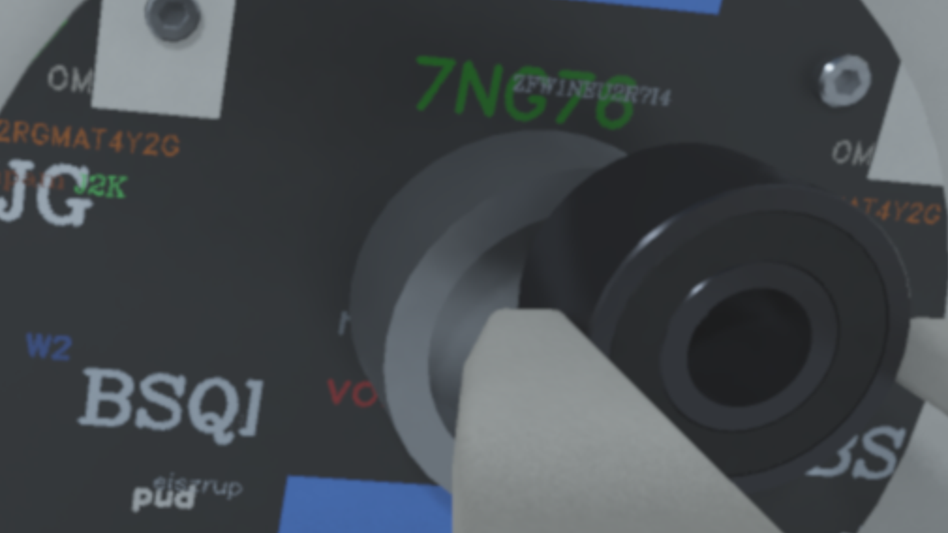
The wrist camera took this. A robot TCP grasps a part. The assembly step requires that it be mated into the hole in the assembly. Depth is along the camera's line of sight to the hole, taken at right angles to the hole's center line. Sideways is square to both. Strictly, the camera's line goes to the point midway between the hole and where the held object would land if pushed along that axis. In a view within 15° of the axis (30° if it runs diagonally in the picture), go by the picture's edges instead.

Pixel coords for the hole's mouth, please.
(576, 352)

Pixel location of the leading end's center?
(665, 288)

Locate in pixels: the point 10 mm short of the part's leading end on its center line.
(725, 331)

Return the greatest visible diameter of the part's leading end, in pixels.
310 px

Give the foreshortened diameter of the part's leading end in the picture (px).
259 px

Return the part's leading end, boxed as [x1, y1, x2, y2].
[517, 143, 809, 423]

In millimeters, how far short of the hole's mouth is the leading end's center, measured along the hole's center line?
2.0 mm

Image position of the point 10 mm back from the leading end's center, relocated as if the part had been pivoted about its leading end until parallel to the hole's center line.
(721, 331)

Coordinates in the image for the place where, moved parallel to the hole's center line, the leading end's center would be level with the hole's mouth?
(655, 280)

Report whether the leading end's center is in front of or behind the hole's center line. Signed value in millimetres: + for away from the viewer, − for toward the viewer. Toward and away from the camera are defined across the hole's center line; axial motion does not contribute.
0.6
